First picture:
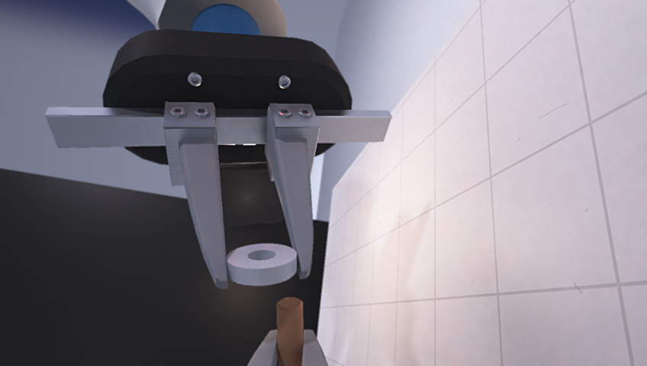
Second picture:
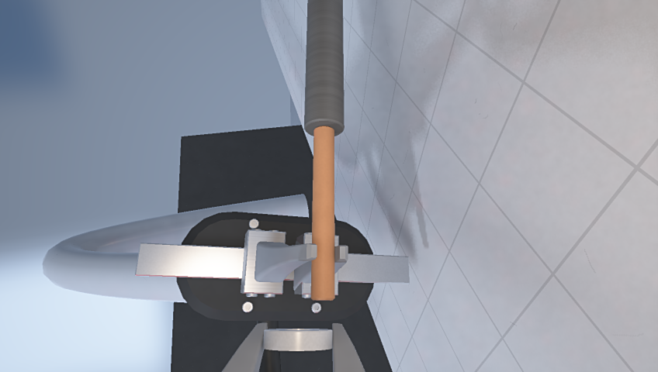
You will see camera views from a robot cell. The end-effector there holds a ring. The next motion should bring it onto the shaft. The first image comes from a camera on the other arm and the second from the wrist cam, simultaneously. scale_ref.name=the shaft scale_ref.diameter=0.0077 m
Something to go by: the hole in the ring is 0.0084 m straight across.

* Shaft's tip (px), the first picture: [289, 302]
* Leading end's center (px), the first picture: [262, 271]
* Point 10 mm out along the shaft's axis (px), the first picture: [289, 270]
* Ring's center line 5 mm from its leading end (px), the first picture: [261, 255]
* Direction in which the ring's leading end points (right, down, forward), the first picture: [0.00, 0.99, 0.17]
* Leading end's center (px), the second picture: [298, 329]
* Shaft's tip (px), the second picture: [322, 300]
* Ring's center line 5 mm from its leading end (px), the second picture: [298, 347]
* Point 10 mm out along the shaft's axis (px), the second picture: [322, 333]
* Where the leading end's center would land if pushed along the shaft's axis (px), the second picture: [299, 299]
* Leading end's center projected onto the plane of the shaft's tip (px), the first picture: [263, 298]

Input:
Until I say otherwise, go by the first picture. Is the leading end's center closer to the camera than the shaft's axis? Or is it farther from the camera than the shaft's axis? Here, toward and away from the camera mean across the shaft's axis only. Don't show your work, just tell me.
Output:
Farther

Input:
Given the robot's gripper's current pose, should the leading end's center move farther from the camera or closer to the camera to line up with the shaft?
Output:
Closer
